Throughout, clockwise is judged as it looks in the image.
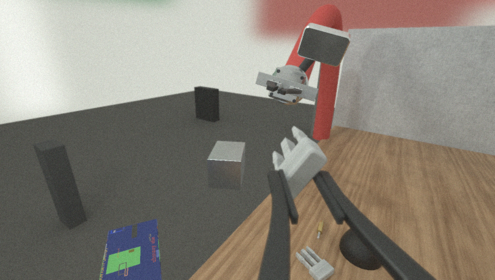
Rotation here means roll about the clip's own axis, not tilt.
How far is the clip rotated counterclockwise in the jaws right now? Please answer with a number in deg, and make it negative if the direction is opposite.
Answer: -31.9

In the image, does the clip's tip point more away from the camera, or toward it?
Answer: away
